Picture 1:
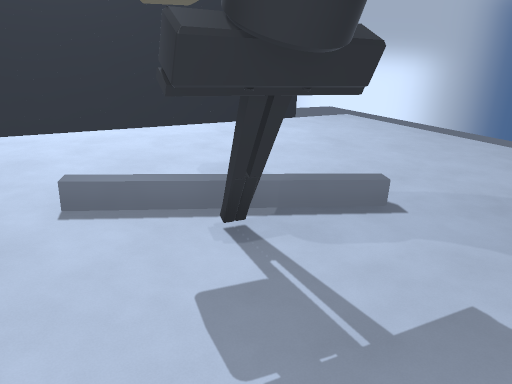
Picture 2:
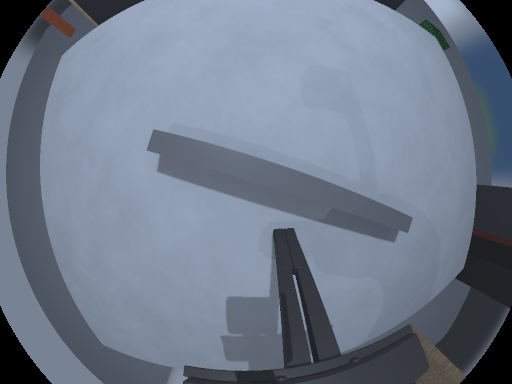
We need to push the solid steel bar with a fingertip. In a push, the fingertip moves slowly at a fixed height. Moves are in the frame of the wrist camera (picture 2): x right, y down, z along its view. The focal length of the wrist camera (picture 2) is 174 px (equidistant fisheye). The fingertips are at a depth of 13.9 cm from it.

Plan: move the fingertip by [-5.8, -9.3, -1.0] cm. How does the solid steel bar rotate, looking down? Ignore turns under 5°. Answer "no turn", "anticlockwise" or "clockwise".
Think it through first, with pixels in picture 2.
The push goes from [283, 232] to [212, 116].
In picture 2, it goes mostly up.
The center of mass is at [306, 187].
The push's line passes left of the center of mass.
Pushing up, left of the center of mass, turns it clockwise.
Answer: clockwise

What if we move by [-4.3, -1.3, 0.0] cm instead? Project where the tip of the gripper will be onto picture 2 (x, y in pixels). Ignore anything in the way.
[230, 216]
